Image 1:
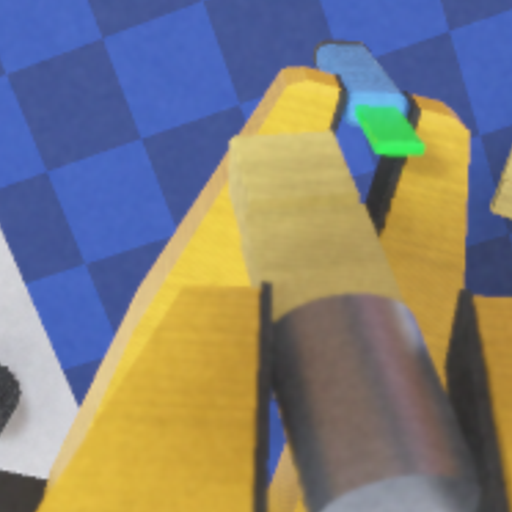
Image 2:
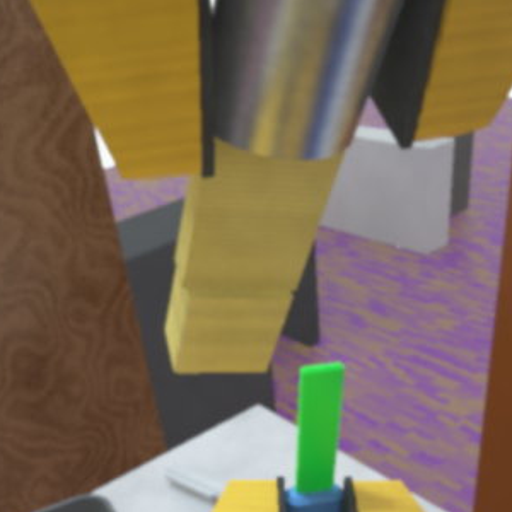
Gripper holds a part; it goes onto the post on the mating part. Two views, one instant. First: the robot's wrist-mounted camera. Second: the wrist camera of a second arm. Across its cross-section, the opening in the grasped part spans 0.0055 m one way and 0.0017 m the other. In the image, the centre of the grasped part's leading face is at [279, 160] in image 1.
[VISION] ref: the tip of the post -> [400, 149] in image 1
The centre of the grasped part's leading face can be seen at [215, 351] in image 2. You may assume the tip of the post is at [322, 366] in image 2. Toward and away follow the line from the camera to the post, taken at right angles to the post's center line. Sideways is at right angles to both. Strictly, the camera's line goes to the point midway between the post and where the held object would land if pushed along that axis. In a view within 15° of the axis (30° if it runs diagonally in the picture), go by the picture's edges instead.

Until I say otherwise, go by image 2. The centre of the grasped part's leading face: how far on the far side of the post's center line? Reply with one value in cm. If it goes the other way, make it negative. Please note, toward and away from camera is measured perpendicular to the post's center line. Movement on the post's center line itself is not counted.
-0.37
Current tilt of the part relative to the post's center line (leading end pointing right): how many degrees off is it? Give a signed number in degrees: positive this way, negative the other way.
-13.5
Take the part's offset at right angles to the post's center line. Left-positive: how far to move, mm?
-12.3 mm
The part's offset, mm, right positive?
-12.3 mm
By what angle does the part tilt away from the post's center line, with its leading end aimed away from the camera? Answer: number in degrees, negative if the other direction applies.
17.2
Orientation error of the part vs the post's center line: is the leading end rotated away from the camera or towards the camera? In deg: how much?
17.2 deg away
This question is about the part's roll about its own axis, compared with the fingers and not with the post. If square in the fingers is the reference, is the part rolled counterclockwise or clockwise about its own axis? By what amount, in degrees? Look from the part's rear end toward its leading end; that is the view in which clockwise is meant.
1.6 deg clockwise
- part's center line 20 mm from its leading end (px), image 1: [323, 288]
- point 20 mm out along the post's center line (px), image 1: [436, 205]
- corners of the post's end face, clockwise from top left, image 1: [376, 142], [425, 143], [424, 156], [375, 155]
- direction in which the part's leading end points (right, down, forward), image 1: [-0.14, -0.67, 0.73]
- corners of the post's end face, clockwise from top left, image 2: [299, 365], [342, 360], [345, 366], [303, 371]
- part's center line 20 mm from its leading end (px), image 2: [257, 192]
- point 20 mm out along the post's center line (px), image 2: [335, 188]
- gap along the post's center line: 0.38 cm
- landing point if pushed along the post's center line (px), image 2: [216, 381]
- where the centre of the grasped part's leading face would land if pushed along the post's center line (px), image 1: [277, 151]
